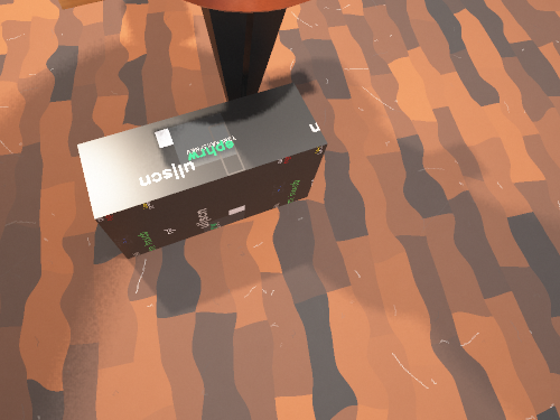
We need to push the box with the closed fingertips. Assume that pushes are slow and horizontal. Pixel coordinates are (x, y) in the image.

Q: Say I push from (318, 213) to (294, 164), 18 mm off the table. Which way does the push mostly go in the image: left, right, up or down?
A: up

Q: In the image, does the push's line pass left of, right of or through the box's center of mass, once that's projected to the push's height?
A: Right of it

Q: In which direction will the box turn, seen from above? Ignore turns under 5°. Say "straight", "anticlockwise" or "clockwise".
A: anticlockwise
